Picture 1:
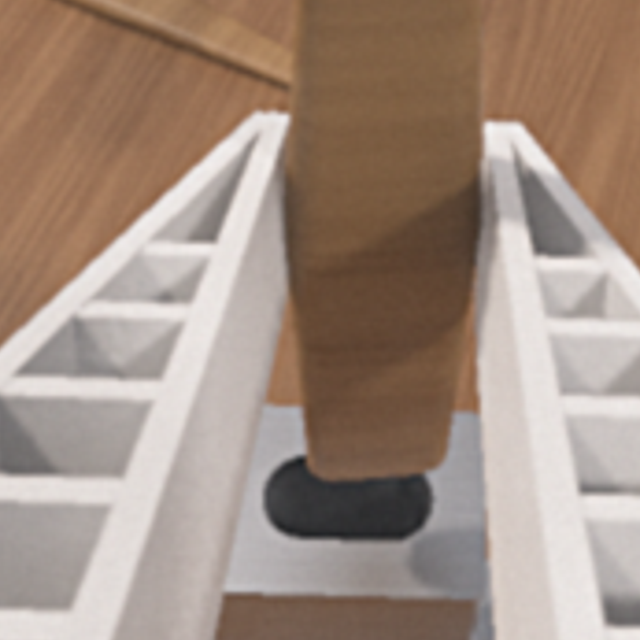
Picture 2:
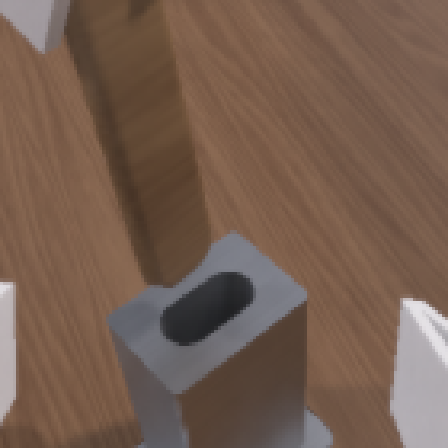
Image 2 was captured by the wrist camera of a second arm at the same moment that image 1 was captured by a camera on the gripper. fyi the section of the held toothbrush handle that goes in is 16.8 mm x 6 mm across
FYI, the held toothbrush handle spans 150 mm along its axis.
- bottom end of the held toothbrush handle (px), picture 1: (377, 462)
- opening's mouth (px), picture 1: (348, 497)
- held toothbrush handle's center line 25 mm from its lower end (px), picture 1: (379, 385)
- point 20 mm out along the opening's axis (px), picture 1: (347, 428)
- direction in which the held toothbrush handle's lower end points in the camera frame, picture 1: [-0.06, 0.56, 0.82]
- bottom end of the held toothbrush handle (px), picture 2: (182, 270)
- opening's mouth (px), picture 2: (207, 307)
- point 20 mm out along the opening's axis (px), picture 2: (198, 244)
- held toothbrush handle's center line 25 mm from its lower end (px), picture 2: (156, 172)
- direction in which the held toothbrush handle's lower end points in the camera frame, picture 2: [0.11, 0.69, 0.72]
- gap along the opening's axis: 14 mm
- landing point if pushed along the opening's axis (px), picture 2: (189, 312)
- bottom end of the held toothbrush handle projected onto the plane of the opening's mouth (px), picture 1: (376, 509)

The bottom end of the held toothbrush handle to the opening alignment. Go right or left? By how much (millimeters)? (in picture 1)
4 mm left

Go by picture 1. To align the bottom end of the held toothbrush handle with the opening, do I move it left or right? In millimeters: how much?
4 mm left

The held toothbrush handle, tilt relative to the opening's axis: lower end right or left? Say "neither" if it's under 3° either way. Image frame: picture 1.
neither

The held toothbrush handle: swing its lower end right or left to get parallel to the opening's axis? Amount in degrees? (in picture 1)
0°

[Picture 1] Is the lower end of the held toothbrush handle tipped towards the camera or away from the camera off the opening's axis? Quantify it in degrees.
6° away

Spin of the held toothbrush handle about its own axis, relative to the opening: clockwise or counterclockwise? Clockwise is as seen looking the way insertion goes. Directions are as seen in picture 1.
counterclockwise

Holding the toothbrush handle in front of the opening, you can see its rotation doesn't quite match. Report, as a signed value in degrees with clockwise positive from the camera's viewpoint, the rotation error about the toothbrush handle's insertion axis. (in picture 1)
-7 degrees

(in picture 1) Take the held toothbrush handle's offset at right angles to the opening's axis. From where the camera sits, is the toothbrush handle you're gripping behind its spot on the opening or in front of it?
In front

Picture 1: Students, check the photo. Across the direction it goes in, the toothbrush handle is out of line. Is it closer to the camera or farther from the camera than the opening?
Closer

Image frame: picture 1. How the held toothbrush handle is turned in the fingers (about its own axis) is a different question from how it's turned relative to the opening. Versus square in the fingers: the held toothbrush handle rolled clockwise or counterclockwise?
counterclockwise
